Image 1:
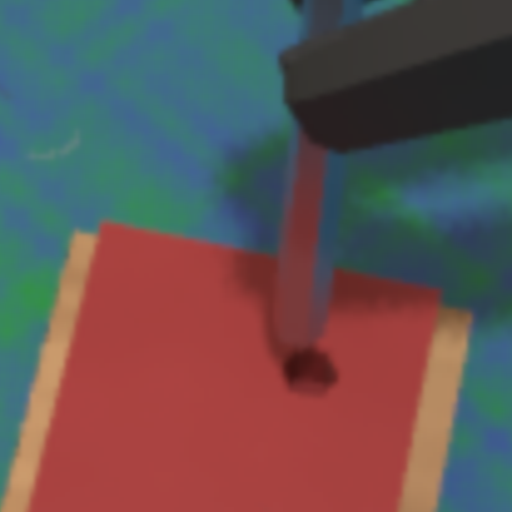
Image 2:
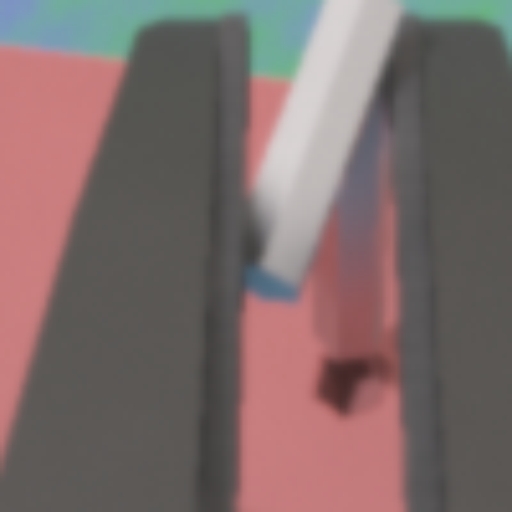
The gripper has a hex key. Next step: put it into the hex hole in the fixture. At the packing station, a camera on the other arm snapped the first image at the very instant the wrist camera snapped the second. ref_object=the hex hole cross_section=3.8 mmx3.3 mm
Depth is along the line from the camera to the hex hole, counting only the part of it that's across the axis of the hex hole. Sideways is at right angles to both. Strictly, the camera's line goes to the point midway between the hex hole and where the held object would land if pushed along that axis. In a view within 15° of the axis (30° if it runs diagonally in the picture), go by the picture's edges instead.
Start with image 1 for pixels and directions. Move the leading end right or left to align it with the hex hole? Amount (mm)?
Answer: 1.0 mm right

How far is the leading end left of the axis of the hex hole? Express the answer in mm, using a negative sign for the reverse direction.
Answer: 1.0

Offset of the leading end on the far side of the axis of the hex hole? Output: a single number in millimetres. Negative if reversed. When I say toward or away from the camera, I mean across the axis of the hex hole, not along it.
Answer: 0.5

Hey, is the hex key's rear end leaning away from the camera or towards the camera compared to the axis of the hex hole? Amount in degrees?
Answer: 11° away

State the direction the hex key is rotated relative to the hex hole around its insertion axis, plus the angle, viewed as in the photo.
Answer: clockwise, 7°
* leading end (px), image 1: (298, 329)
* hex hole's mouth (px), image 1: (309, 370)
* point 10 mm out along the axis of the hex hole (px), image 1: (319, 288)
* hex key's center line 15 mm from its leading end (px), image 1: (316, 161)
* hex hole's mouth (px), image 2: (350, 380)
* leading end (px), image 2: (349, 330)
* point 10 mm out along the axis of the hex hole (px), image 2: (313, 300)
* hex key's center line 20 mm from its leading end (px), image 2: (352, 158)
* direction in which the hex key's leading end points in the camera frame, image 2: [0.00, 0.53, 0.85]
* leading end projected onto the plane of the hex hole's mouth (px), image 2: (363, 361)
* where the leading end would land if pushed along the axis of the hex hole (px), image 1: (295, 361)
